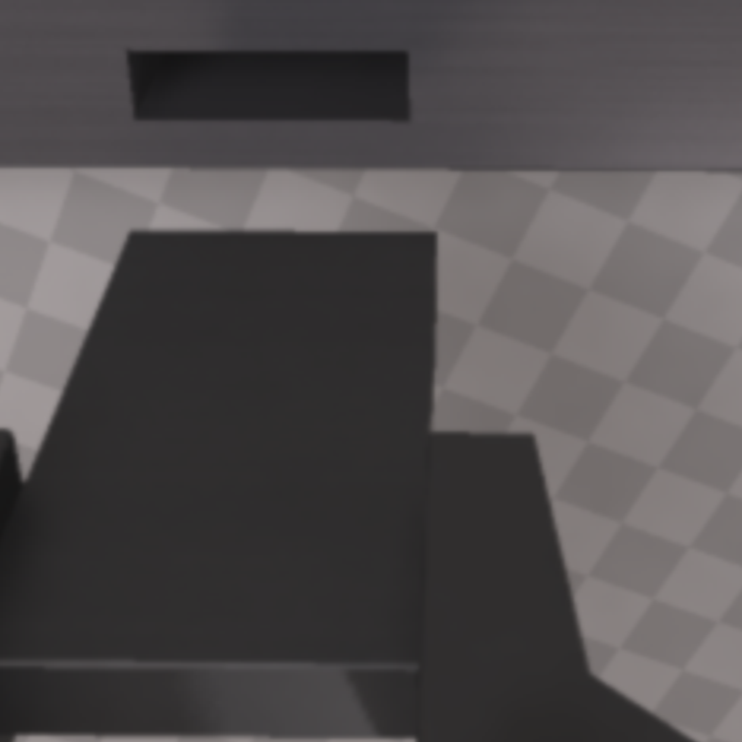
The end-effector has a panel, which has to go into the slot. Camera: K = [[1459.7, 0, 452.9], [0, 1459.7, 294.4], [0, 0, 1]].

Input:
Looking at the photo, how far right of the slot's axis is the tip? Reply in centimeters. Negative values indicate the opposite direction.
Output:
0.50

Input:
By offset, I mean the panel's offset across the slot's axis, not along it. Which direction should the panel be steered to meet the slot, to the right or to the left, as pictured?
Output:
It should be steered to the left.

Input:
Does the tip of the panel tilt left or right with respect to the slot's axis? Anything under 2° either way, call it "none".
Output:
none

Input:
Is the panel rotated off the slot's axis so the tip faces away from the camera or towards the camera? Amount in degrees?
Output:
0°

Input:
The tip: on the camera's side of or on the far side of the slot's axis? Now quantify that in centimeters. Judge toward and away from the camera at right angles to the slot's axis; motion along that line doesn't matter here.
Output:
Far side, 0.40 cm

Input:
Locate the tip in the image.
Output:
(285, 259)

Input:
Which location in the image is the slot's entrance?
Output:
(269, 86)

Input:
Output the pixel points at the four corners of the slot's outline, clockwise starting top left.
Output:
(125, 49), (409, 51), (410, 121), (134, 119)

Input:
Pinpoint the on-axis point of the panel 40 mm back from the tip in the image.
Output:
(211, 601)

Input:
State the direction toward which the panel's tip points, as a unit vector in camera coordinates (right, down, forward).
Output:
[0.01, -0.52, 0.86]

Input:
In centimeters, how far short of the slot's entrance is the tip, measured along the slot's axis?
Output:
2.36 cm

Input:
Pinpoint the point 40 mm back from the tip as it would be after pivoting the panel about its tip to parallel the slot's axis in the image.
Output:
(212, 601)

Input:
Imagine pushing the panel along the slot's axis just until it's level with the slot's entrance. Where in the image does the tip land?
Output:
(312, 137)

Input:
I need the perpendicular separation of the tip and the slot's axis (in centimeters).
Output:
0.64 cm
